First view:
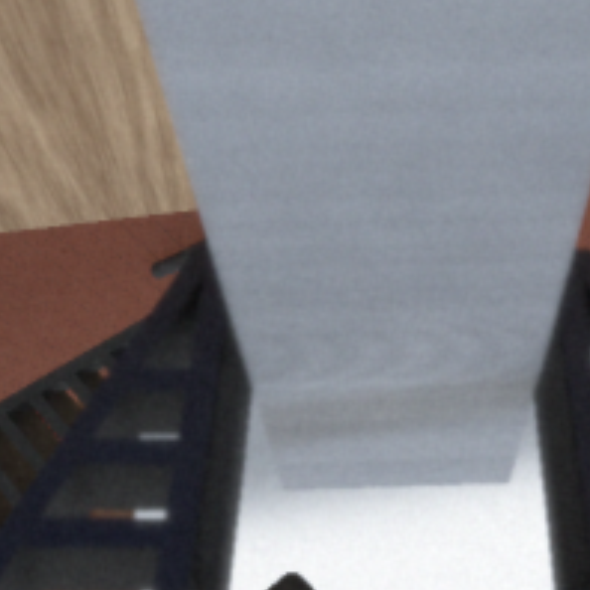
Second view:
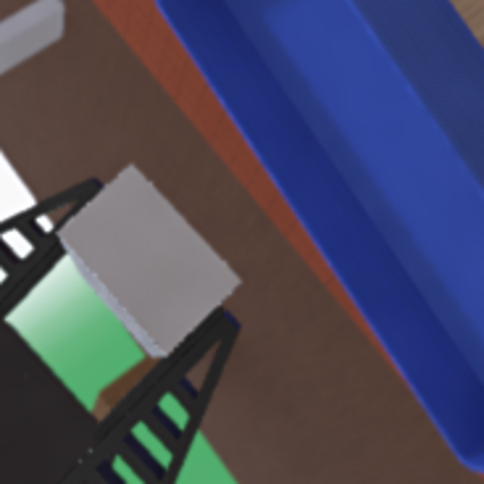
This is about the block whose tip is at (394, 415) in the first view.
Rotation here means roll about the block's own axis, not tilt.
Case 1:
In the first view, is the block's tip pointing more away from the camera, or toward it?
away

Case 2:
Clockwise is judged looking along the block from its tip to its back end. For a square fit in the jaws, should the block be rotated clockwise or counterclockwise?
counterclockwise
